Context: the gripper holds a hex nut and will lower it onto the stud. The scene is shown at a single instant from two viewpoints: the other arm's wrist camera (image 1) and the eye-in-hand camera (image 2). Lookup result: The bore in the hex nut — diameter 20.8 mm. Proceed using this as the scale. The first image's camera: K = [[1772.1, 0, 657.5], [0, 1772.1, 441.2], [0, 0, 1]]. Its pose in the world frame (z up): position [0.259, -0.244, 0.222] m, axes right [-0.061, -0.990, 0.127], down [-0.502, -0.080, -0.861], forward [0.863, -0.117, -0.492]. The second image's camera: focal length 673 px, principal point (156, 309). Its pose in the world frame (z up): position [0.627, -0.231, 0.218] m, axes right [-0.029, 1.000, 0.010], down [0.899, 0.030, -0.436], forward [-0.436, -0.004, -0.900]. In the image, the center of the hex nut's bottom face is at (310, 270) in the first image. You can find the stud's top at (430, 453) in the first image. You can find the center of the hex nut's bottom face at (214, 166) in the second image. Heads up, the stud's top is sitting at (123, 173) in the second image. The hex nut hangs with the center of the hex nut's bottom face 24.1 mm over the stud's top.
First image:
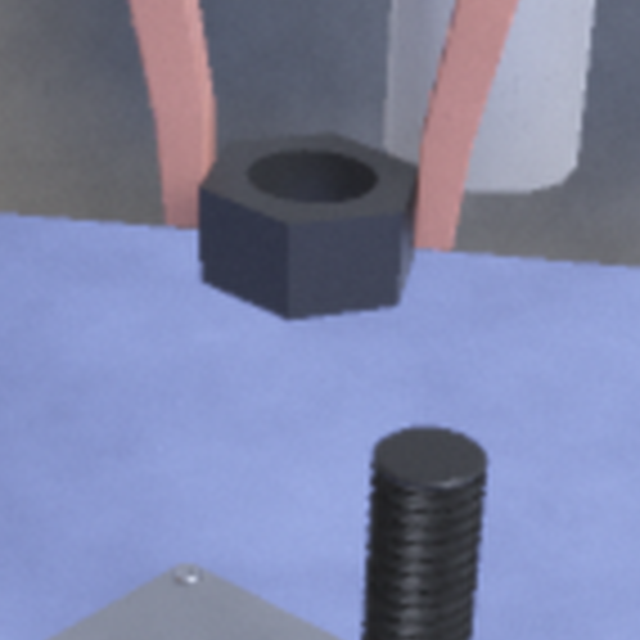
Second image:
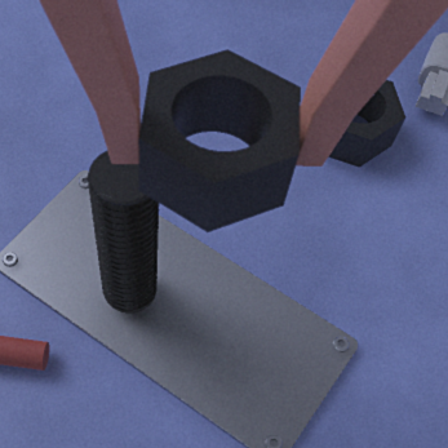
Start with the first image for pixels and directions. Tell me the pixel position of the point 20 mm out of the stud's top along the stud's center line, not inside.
(438, 346)
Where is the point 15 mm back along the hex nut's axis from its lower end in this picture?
(312, 187)
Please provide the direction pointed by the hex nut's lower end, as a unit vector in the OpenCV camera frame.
[-0.12, 0.84, 0.52]
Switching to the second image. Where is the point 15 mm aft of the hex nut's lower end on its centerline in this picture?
(220, 119)
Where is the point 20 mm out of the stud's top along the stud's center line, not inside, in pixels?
(120, 122)
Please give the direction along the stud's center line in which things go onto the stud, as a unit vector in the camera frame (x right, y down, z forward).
[-0.01, 0.44, 0.90]
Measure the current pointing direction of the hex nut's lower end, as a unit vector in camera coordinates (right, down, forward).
[-0.02, 0.47, 0.88]
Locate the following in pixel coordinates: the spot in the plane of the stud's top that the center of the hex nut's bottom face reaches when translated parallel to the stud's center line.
(205, 224)
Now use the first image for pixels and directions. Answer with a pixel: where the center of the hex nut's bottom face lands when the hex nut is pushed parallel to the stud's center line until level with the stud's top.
(306, 397)
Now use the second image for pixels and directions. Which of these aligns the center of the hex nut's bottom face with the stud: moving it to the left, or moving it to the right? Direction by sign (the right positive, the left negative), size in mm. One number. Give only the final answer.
-22.2
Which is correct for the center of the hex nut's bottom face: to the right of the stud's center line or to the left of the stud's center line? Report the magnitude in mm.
right, 22.2 mm
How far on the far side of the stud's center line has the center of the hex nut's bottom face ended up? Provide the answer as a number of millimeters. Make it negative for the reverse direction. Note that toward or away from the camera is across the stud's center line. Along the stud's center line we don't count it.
-15.4
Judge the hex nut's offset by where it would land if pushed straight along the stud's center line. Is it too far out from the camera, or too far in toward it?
Too far in toward the camera, 15.4 mm.
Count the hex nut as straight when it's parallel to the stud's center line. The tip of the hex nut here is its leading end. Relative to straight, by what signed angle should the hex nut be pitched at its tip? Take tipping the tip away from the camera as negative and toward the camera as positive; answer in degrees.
-2°
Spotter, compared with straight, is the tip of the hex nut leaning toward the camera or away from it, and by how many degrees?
Toward the camera, 2°
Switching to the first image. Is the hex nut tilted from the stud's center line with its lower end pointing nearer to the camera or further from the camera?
further
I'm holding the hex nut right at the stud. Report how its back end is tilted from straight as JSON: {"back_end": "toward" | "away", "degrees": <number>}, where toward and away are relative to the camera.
{"back_end": "toward", "degrees": 2}
